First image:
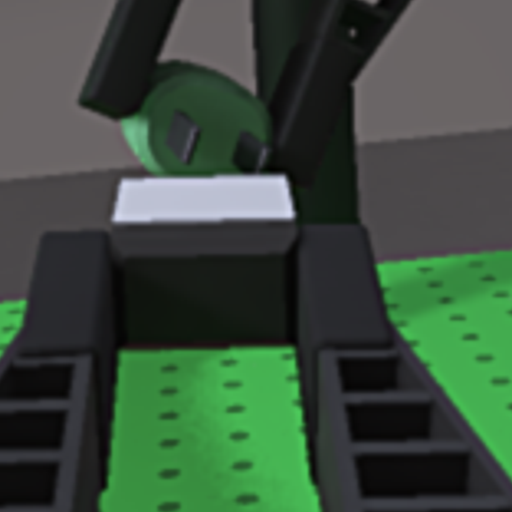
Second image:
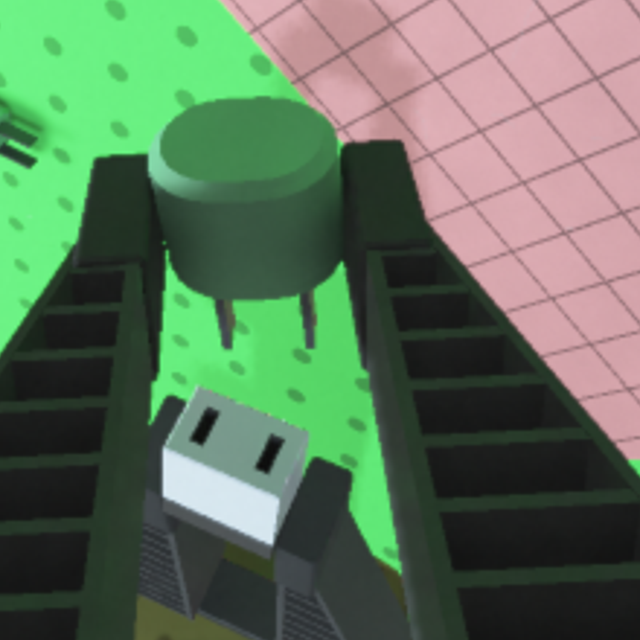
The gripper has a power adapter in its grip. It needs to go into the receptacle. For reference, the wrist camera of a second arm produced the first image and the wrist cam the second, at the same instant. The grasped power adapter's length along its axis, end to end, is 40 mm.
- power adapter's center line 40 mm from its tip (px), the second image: [240, 137]
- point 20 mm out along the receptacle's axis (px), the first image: [204, 186]
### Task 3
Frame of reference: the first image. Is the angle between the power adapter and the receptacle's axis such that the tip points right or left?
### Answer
right
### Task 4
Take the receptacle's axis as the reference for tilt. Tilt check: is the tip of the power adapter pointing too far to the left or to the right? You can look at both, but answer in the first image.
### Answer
right
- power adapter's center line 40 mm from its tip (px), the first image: [184, 115]
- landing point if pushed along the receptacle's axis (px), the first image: [233, 226]
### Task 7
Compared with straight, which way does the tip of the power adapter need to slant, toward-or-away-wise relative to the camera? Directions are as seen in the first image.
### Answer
Away from the camera
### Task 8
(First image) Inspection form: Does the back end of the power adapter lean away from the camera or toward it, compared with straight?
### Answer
The back end leans 3° away from the camera.
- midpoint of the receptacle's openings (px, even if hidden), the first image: [204, 227]
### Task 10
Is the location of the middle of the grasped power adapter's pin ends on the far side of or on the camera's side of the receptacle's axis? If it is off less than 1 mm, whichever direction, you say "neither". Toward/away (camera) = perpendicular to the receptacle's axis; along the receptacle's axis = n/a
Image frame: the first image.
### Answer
neither
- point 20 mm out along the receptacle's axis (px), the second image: [242, 381]
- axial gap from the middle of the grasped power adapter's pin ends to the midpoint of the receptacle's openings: 37 mm
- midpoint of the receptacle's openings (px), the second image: [237, 439]
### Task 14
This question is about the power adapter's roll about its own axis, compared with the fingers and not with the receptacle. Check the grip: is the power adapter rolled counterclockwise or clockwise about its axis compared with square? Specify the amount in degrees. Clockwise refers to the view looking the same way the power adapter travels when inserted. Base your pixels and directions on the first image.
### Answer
clockwise, 6 degrees
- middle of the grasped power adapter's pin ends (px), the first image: [228, 156]
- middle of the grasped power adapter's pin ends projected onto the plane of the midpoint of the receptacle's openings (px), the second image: [257, 448]
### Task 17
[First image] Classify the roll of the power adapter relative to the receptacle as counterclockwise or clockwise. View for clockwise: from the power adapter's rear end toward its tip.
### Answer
counterclockwise
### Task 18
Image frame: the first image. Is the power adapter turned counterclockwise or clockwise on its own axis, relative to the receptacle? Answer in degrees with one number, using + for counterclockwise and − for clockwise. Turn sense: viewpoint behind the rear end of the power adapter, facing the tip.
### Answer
20
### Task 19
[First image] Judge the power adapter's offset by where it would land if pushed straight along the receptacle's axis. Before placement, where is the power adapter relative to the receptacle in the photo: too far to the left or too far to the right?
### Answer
It's too far to the right.
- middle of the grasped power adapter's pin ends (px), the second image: [270, 335]
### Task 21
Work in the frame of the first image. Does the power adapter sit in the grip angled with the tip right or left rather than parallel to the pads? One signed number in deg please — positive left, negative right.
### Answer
-4
